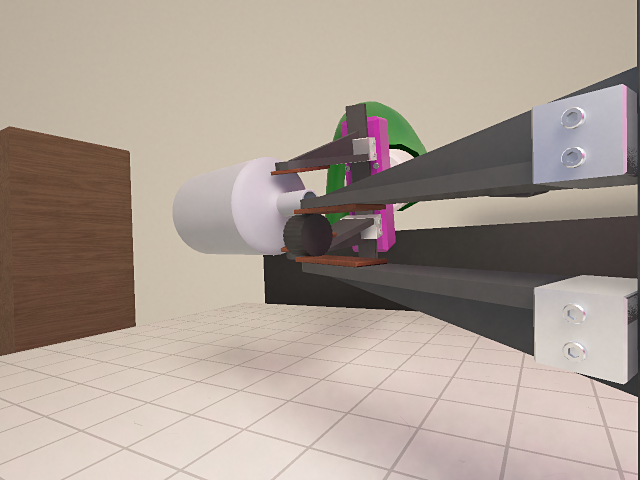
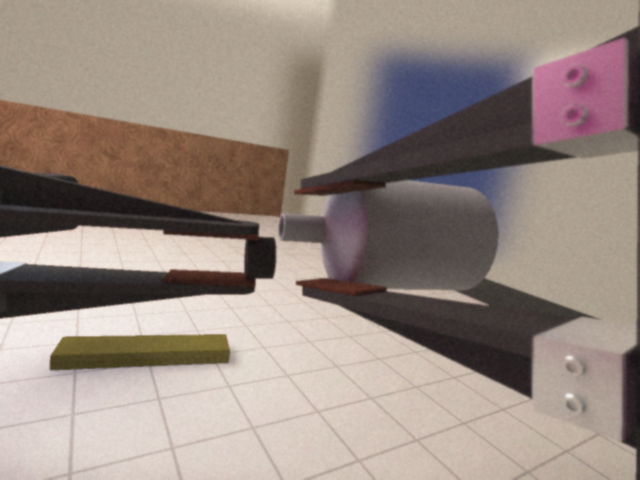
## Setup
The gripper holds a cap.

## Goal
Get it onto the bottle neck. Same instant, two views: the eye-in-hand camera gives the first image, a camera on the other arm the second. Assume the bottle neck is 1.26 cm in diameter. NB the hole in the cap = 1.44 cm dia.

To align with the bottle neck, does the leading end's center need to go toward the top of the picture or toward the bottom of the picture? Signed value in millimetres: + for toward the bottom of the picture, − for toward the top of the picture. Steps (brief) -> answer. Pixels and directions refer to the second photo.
Leading end at [272, 258], bottle neck at [281, 227]
Gap along the axis ≈ 0.6 mm
Pushed straight on, it lands at [274, 258]
Its miss has a component of 31.4 px toward the bottom of the picture
Scale that way ≈ 2.14 px/mm
Offset = 31.4 / 2.14 = 14.7 mm
Answer: -14.7
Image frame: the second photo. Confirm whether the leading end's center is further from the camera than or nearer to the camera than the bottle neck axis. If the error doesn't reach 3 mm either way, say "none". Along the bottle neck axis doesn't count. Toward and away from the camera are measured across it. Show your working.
The second photo: leading end at [272, 258], bottle neck at [281, 227]
The first photo: leading end at [299, 235], bottle neck at [310, 201]
Let g be the gap along the axis, d the offset away from the second photo's camera, and s the offset downward in the second photo
s ≈ 14.6 mm
In the second photo it looks 3.1 mm out along the axis: 0.98 g + 0.22 d - 0.01 s = 3.1
In the first photo it looks -7.5 mm out along the axis: 0.7 g - 0.71 d + 0.05 s = -7.5
Solving: g = 0.6 mm, d = 12.2 mm
Answer: Further
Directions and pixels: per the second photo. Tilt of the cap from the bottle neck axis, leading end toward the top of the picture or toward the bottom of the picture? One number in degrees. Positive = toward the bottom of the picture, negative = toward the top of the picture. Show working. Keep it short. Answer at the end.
Leading end at [272, 258]
10 mm back along its center line: [252, 257]
If it were straight, that would be at [252, 257]
The difference has a component of 0.2 px toward the bottom of the picture
At about 2.11 px/mm, that's 0.2 / 2.11 = 0.1 mm
Its tail end leans asin(0.1 / 10) = 1° that way, so its leading end points toward the top of the picture
Answer: -1
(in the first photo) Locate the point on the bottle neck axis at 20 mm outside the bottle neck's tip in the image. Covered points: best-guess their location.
[340, 197]
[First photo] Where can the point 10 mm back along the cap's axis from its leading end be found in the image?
[313, 235]
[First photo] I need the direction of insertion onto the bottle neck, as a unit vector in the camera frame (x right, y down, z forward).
[-0.72, 0.02, 0.70]
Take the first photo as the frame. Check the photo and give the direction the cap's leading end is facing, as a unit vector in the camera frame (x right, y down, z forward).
[-0.69, 0.00, 0.73]
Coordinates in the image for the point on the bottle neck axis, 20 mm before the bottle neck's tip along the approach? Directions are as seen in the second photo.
[236, 224]
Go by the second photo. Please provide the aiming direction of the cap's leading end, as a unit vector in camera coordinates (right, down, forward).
[0.96, 0.04, 0.28]
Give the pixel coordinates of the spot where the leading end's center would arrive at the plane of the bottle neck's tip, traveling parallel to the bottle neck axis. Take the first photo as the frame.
[298, 235]
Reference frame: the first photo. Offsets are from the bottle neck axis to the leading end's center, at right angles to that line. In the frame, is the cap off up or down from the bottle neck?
down
